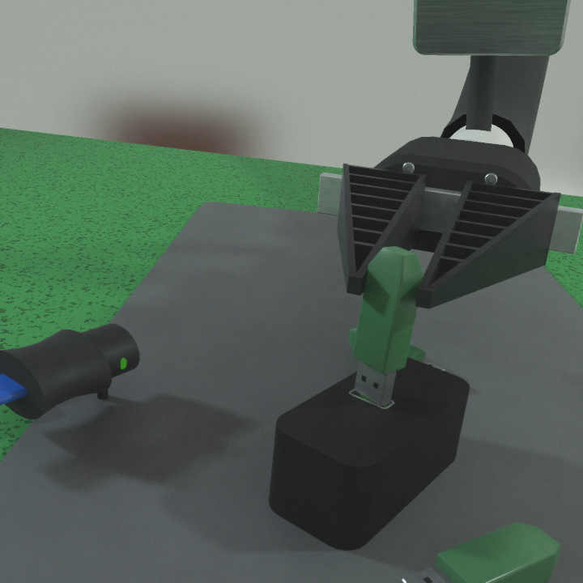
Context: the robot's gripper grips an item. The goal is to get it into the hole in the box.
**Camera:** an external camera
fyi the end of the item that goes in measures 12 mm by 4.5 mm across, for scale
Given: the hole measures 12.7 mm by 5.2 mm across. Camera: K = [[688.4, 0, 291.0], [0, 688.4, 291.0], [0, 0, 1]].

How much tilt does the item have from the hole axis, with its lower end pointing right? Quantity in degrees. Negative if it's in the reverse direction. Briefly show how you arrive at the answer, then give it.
Lower end at (371, 396)
30 mm back along its center line: (388, 308)
If it were straight, that would be at (384, 309)
The difference has a component of 3.5 px right
At about 3.36 px/mm, that's 3.5 / 3.36 = 1.0 mm
Its tail end leans asin(1.0 / 30) = 2° that way, so its lower end points left
Final answer: -2

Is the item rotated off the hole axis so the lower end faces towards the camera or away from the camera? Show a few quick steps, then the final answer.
Lower end at (371, 396)
30 mm back along its center line: (388, 308)
If it were straight, that would be at (384, 309)
The difference has a component of 1.7 px away from the camera
At about 1.19 px/mm, that's 1.7 / 1.19 = 1.4 mm
Its tail end leans asin(1.4 / 30) = 3° that way, so its lower end points towards the camera
Final answer: Towards

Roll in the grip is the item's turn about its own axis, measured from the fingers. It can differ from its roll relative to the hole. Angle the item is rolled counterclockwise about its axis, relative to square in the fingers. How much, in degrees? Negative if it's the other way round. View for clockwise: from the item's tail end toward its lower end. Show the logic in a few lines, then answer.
Across its lower end, its midline runs from (358, 388) to (385, 405)
Square in the fingers, that would run from (353, 391) to (390, 402)
So it's rolled about 31° clockwise
Final answer: -31

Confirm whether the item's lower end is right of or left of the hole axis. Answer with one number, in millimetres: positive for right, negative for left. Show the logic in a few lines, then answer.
Lower end at (371, 396), hole at (371, 397)
Gap along the axis ≈ 0.3 mm
Pushed straight in, it lands at (371, 397)
Its miss has a component of 0.0 px left
Scale that way ≈ 3.2 px/mm
Offset = 0.0 / 3.2 = 0.0 mm
Final answer: 0.0

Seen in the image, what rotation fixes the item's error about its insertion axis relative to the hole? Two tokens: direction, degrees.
anticlockwise 13

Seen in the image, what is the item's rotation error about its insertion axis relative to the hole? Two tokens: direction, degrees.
clockwise 13

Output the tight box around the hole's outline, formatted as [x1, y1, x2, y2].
[350, 387, 393, 408]

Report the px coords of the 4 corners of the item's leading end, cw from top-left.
(353, 390), (363, 387), (390, 403), (380, 406)

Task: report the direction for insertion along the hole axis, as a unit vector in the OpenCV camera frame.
[-0.09, 0.93, 0.35]

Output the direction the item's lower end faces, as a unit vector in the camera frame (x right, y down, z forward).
[-0.13, 0.94, 0.31]
